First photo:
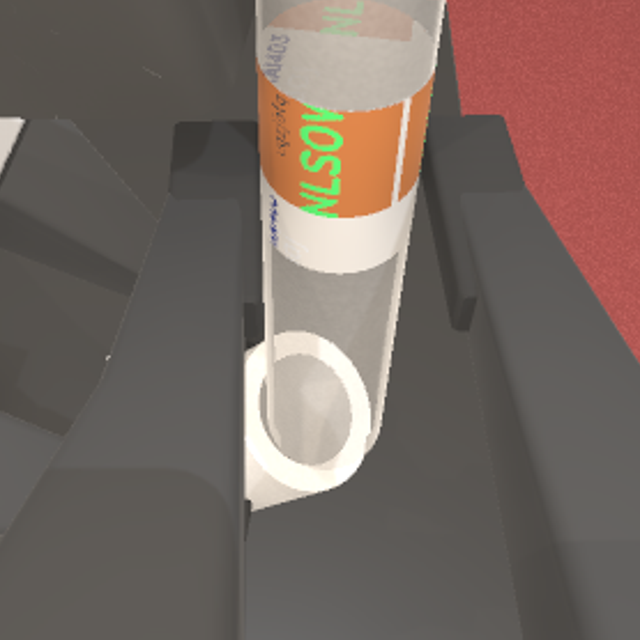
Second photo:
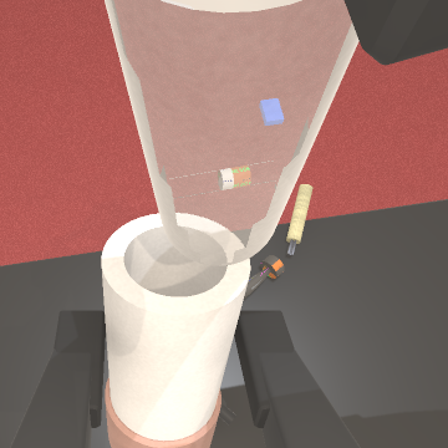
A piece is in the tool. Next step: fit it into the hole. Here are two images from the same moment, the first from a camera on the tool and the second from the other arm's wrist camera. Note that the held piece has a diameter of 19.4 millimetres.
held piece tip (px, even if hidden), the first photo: (324, 416)
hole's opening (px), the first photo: (306, 407)
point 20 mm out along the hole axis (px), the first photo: (364, 382)
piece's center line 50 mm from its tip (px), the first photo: (335, 232)
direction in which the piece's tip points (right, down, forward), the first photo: [0.00, 0.74, 0.67]
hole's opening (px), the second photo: (175, 258)
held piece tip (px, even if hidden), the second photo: (218, 211)
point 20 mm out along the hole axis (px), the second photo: (183, 170)
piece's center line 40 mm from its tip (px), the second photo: (232, 41)
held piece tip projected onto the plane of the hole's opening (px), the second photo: (208, 272)
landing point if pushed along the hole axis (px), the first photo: (282, 433)
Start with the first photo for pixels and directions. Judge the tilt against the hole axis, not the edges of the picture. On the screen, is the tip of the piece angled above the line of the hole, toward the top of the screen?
No
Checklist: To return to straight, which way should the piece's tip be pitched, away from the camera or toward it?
The tip should be pitched 21° toward the camera.
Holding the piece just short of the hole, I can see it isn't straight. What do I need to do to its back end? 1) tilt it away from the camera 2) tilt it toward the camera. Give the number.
1
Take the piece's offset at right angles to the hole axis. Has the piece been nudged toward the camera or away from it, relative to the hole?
Toward it
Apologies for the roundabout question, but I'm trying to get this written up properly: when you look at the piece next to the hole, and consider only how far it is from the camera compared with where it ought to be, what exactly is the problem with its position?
It's too close to the camera
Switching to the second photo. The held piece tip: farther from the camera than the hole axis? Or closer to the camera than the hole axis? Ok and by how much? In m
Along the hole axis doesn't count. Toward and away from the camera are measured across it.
closer, 0.0028 m
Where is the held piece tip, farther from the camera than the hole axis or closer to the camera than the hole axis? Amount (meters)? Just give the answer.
closer, 0.0028 m
